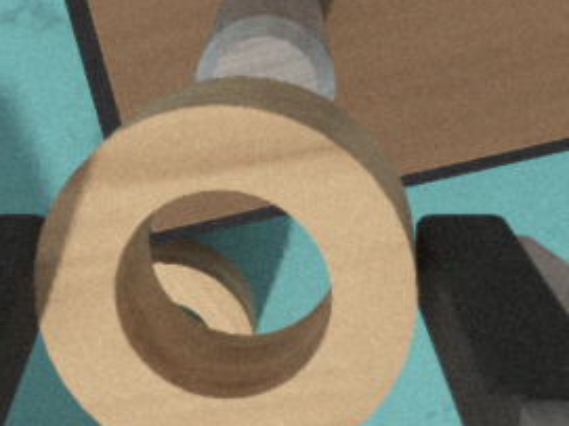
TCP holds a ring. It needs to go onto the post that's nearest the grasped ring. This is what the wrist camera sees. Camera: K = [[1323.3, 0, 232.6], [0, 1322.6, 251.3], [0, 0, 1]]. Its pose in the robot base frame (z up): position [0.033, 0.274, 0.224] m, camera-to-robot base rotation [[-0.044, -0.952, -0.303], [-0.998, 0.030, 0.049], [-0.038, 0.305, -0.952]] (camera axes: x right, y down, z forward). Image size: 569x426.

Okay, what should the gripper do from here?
Tilt the ring's rear end 5° right, pivoting on its leading end. Shift the ring 0.1 cm right and 0.9 cm up in the image. Then slide it straight on.
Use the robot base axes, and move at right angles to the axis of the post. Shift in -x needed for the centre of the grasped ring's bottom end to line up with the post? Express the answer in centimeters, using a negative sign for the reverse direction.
-0.9
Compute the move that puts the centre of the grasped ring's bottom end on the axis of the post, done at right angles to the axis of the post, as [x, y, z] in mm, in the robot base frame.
[8.6, -1.8, 0.0]
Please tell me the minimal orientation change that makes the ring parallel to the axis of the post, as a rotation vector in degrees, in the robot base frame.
[5, -2, 0]
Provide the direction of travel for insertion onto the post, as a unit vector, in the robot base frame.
[0.00, 0.00, -1.00]
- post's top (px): (264, 89)
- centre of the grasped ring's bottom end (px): (244, 243)
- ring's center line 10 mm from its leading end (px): (230, 276)
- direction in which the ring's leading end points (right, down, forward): [0.12, -0.27, 0.95]
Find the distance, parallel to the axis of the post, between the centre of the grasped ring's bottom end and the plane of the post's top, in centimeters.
Can't tell exactly from nearly end-on: roughly 2.6 to 4.2 cm. A side view would help.
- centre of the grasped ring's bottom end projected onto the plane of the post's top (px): (251, 166)
